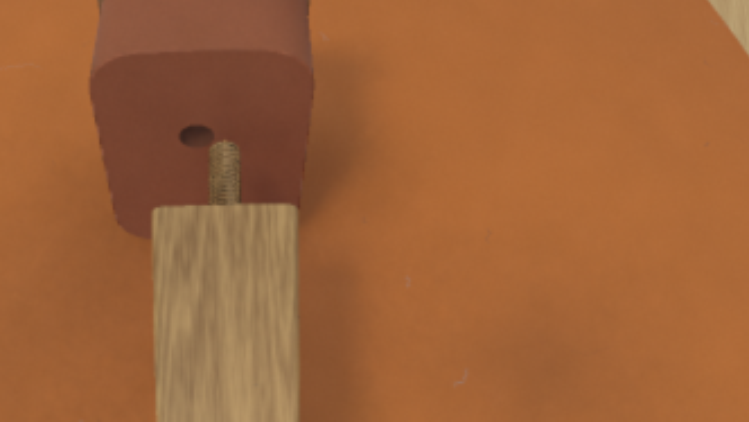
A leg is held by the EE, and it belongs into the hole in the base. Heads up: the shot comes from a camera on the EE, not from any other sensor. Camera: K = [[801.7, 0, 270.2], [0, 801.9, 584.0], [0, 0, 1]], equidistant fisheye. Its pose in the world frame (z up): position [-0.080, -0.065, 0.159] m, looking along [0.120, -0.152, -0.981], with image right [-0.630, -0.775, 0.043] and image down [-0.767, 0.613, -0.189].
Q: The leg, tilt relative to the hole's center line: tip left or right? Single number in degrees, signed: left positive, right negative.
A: 1
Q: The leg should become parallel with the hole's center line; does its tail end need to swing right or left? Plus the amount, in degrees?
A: Left, 1°
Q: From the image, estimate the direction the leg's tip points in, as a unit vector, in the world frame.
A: [0.80, -0.60, 0.05]
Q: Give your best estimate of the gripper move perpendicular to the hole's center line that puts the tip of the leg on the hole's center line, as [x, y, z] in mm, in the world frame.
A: [3.4, 4.4, -5.8]
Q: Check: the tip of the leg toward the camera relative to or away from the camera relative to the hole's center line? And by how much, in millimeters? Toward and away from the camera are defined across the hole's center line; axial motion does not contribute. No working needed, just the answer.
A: Toward, 5.9 mm
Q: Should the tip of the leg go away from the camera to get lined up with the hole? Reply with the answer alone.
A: Yes
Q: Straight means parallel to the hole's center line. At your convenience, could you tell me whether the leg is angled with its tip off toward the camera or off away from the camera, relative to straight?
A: Toward
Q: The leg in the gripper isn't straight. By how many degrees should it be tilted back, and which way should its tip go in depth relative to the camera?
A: 3°, tip away from the camera
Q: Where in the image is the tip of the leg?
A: [224, 150]
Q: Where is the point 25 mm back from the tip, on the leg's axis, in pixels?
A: [225, 260]
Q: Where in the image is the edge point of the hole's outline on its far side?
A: [196, 147]
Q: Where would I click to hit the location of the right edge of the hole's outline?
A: [214, 136]
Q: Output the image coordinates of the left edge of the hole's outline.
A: [178, 136]
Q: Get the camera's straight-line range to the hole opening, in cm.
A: 16.6 cm
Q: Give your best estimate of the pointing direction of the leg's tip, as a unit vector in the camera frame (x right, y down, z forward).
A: [-0.03, -0.99, 0.14]
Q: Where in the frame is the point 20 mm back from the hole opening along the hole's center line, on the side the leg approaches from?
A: [194, 213]
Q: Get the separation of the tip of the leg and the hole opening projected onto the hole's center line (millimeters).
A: 9.2 mm
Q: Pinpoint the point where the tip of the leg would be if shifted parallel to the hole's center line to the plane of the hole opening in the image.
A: [224, 116]
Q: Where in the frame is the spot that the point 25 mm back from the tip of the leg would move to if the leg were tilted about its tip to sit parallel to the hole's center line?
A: [224, 257]
